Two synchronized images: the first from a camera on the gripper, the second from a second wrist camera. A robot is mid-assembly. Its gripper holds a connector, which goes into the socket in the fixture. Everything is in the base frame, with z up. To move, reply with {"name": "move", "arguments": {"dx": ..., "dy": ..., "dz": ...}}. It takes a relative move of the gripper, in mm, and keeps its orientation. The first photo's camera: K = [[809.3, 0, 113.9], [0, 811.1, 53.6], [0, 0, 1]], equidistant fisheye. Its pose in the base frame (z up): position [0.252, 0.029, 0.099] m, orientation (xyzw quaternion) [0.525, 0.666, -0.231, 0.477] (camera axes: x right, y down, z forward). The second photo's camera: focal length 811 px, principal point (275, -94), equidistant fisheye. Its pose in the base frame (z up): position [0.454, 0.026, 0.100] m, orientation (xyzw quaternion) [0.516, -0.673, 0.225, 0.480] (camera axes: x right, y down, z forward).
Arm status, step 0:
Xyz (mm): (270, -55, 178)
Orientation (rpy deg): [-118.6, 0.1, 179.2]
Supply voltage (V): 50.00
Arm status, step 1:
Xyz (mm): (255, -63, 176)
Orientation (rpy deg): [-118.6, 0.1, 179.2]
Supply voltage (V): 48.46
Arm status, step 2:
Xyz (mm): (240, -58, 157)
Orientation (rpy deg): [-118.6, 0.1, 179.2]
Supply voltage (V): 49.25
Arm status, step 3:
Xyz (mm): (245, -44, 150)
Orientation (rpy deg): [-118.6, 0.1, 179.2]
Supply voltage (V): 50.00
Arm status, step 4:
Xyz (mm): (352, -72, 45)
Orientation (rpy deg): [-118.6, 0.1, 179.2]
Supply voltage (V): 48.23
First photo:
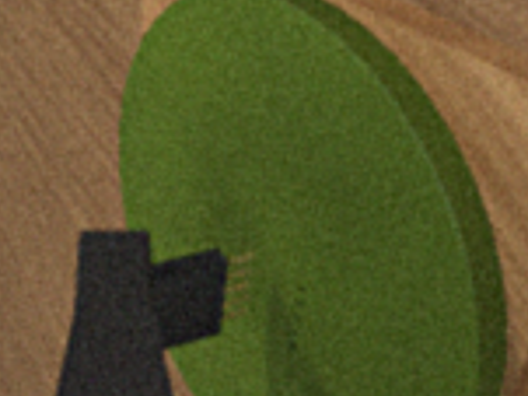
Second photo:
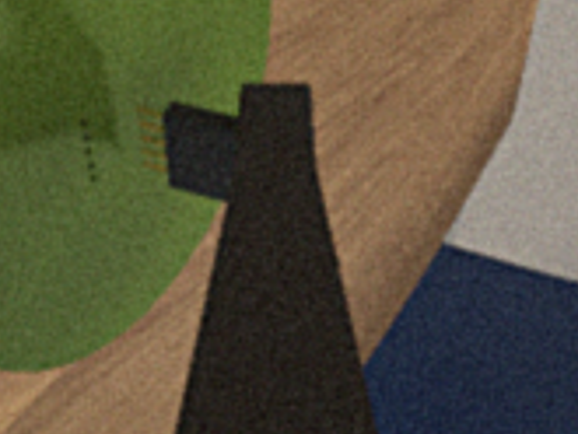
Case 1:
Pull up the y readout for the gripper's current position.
-72
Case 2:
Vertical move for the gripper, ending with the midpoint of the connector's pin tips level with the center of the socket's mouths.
{"name": "move", "arguments": {"dx": 0, "dy": 0, "dz": -4}}
